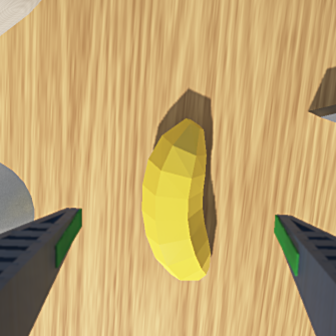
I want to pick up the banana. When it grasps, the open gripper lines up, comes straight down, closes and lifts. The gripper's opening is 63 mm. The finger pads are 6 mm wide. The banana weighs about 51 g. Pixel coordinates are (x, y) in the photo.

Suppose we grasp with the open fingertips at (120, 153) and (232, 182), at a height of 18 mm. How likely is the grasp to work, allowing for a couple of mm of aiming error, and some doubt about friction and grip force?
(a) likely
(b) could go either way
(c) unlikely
b
